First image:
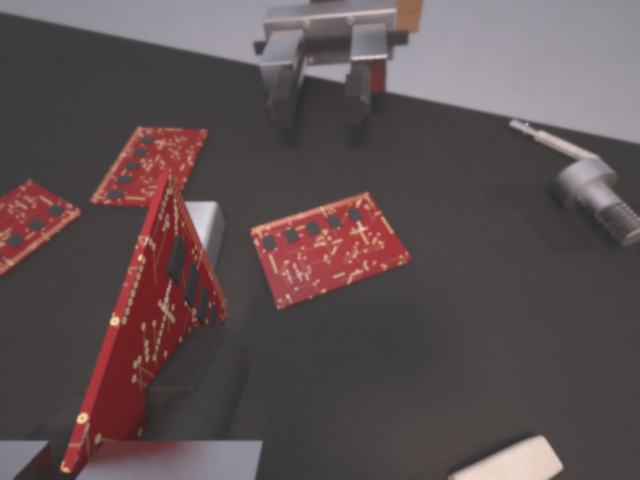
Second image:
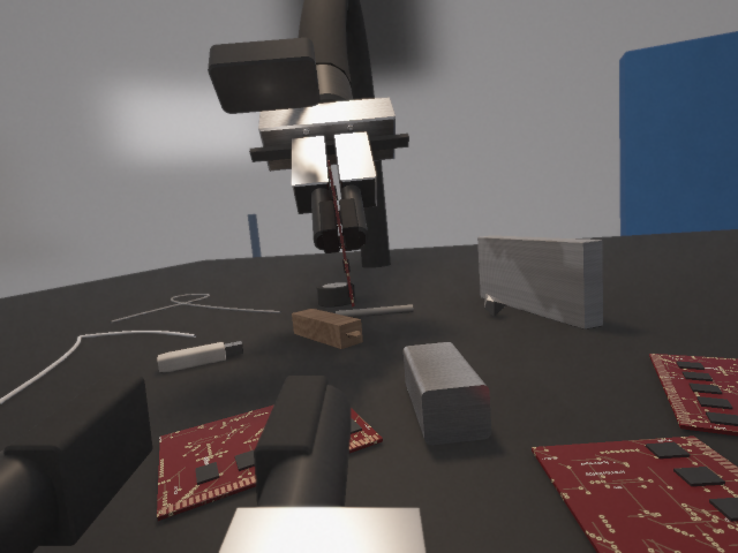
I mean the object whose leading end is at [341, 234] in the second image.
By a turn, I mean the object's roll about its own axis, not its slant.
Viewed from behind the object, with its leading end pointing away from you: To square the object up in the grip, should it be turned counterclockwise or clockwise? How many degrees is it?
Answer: Counterclockwise, 3 degrees

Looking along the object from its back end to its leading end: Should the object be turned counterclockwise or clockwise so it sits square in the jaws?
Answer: Counterclockwise

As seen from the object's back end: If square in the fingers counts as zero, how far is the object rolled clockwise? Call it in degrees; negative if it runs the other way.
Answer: 3

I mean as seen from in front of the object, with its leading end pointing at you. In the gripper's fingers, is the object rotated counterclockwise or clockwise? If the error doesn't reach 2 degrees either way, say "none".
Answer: Counterclockwise
